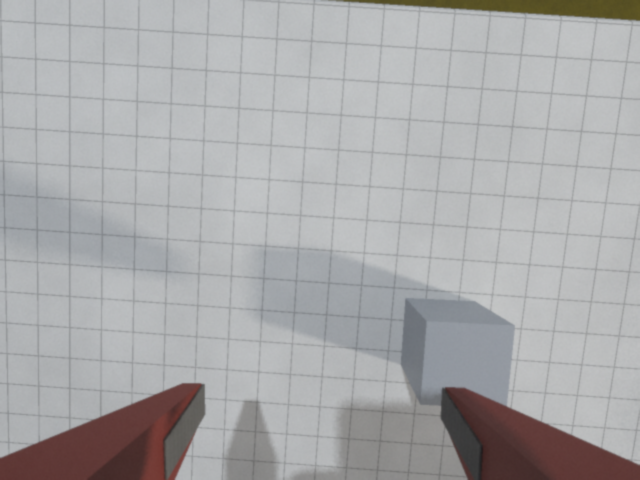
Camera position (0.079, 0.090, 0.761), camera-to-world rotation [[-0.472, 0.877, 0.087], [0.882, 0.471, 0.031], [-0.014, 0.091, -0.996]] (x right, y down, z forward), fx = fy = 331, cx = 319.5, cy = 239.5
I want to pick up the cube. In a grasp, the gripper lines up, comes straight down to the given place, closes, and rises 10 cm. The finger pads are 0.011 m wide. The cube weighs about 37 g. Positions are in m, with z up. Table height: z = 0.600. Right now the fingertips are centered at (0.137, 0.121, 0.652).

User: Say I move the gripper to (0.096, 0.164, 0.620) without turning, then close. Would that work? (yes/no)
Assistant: yes

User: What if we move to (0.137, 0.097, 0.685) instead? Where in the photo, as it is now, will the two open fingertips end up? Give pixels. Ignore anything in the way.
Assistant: (72, 430) and (403, 435)

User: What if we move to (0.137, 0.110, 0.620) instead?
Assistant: (209, 347) and (395, 350)

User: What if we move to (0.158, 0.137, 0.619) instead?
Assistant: (242, 412) and (423, 416)

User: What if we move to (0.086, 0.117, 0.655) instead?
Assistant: (259, 268) and (513, 271)
